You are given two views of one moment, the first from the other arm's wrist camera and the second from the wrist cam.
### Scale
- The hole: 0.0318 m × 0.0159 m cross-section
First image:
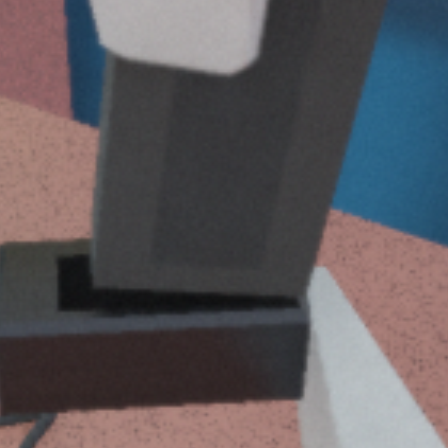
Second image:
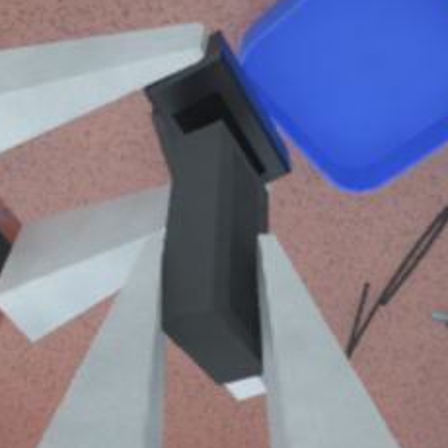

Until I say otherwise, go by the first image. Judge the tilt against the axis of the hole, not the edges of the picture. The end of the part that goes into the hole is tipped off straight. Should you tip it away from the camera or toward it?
toward
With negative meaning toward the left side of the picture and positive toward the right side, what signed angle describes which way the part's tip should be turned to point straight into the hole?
+6.9°
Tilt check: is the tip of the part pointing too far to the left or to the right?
left
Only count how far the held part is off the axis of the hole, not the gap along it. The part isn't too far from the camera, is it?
No, it isn't.
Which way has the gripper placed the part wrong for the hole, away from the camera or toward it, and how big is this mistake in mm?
Toward the camera, 1.1 mm.
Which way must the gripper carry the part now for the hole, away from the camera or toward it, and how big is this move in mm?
Away from the camera, 1.1 mm.
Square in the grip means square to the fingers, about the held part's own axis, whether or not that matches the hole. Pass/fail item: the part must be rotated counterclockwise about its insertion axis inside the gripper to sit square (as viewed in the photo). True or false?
False
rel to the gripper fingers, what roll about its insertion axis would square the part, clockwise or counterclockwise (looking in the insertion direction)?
clockwise
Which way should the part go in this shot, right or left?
It should go left.
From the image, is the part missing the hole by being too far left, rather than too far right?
No
